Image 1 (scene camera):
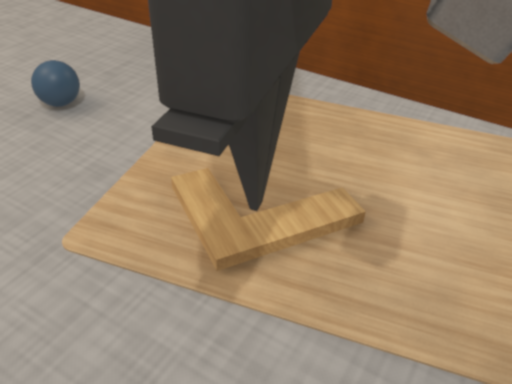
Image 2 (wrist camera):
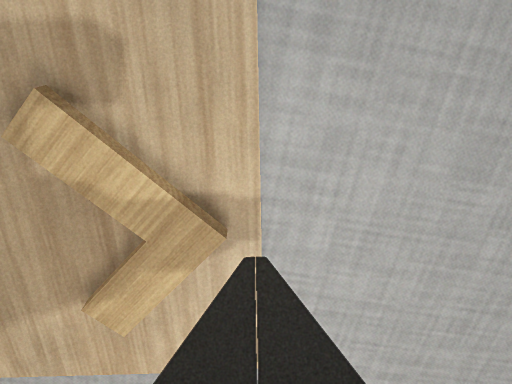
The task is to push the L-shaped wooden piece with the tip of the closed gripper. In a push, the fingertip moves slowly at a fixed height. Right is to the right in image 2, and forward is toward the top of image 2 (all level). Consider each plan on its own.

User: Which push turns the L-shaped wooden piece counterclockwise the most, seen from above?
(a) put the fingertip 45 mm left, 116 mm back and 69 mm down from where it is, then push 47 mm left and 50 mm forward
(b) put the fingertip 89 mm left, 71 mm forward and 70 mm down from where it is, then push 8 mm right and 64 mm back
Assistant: (b)

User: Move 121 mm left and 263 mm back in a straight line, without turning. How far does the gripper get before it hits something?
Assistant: All the way

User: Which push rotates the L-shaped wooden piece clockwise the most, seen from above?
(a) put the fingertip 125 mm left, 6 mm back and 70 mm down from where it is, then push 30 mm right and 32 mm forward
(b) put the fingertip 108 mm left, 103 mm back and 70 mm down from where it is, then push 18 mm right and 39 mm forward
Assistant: (a)

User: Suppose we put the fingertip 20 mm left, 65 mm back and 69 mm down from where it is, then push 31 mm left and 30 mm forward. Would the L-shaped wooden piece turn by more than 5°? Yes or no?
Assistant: No

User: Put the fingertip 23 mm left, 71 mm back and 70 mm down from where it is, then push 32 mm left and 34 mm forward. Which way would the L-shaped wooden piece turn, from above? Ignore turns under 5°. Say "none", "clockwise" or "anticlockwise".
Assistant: none

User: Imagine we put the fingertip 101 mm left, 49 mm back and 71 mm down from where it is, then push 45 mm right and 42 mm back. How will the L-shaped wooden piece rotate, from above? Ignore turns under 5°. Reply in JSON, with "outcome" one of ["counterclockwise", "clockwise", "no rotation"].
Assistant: {"outcome": "counterclockwise"}

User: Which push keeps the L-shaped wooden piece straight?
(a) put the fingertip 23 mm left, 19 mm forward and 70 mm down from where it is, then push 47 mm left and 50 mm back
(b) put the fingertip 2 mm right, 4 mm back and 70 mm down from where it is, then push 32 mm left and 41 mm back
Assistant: (a)

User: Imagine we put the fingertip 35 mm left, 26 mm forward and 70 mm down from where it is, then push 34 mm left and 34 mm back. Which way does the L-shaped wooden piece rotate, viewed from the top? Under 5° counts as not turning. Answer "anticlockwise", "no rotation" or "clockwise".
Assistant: anticlockwise

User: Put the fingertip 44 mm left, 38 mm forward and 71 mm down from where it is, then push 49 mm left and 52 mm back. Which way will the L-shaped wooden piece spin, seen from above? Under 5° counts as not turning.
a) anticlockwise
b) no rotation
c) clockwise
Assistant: a

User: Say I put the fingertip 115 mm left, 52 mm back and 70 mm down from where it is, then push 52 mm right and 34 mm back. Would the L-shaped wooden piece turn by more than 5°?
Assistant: Yes

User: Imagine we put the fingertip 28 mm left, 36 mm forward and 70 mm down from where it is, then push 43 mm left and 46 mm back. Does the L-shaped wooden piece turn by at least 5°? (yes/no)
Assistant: yes
